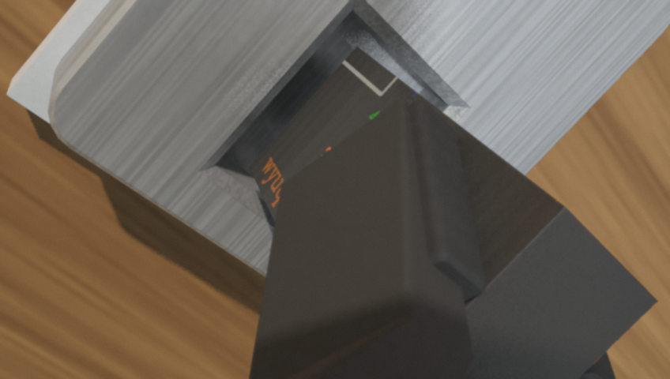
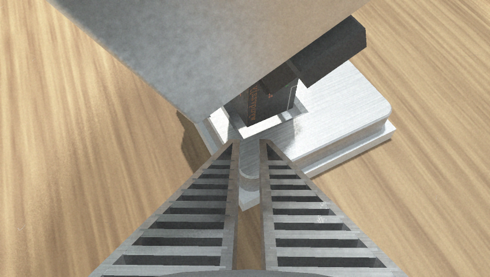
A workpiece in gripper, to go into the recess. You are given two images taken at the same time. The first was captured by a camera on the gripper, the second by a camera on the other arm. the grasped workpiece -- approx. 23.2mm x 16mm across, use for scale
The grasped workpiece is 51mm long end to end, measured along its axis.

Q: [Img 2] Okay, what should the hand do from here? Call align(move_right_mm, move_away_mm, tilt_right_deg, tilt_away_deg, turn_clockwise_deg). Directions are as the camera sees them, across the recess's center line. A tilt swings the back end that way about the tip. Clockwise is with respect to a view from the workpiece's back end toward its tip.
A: align(0.0, 0.0, 0, 0, 0)
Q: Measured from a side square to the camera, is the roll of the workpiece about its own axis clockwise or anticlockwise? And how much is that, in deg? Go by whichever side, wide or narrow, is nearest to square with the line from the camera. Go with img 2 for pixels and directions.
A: Anticlockwise, 33 deg
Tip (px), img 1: (339, 139)
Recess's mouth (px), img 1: (339, 139)
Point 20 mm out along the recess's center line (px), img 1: (387, 196)
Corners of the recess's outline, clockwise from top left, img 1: (357, 12), (454, 109), (324, 248), (216, 170)
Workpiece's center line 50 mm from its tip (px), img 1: (509, 344)
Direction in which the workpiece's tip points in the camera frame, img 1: [-0.29, -0.42, 0.86]
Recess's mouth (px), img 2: (261, 105)
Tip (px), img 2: (261, 105)
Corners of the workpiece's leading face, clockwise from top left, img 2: (230, 101), (274, 84), (292, 108), (247, 127)
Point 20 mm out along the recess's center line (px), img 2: (264, 74)
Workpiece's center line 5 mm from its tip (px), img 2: (261, 97)
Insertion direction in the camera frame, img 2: [-0.01, 0.55, 0.84]
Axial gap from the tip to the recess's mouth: 0.2 mm
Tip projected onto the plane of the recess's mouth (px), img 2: (261, 105)
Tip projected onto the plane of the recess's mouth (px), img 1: (339, 139)
